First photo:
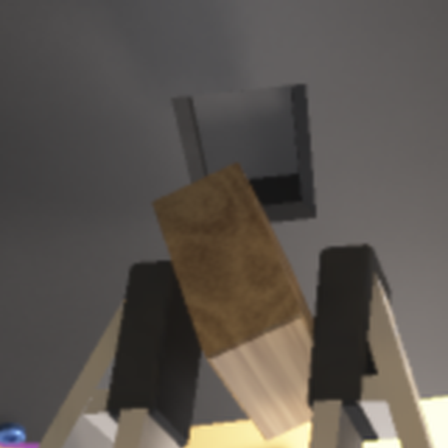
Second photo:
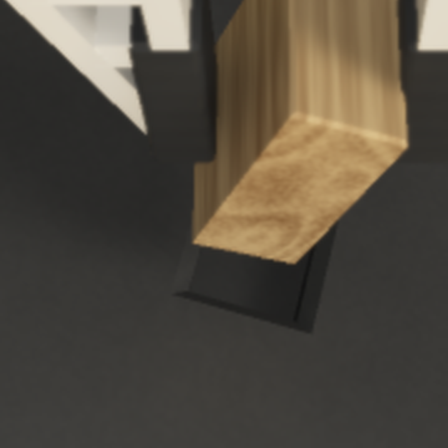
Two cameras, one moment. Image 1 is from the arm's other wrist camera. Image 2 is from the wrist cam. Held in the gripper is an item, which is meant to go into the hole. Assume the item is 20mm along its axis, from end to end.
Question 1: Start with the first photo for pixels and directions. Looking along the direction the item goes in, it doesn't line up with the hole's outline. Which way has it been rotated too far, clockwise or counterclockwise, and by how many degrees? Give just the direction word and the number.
counterclockwise 12.7
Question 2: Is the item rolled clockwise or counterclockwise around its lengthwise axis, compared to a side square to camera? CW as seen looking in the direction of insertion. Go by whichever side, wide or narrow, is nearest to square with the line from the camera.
Counterclockwise
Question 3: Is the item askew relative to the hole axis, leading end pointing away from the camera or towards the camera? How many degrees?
Away, 5.6°
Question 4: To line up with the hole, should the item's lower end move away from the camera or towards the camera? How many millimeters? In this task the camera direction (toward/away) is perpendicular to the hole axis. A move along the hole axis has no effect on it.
Towards, 1 mm
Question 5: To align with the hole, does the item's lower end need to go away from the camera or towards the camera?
Towards
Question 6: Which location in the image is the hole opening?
[249, 163]
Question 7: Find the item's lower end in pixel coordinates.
[224, 232]
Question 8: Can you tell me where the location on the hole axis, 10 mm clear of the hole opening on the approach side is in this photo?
[257, 238]
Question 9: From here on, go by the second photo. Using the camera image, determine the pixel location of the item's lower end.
[243, 169]
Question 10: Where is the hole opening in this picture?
[267, 216]
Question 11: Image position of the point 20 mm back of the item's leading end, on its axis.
[347, 34]
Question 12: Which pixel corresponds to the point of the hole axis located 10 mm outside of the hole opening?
[286, 162]
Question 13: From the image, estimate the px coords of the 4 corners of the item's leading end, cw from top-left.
[196, 76], [291, 101], [293, 265], [191, 244]
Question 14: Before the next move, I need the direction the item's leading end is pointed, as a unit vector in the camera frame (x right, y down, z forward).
[-0.42, 0.37, 0.83]
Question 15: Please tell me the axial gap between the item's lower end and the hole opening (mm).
8 mm
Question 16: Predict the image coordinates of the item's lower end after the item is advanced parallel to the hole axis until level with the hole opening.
[230, 213]
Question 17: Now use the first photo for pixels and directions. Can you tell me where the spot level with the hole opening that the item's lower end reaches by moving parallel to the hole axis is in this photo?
[219, 171]
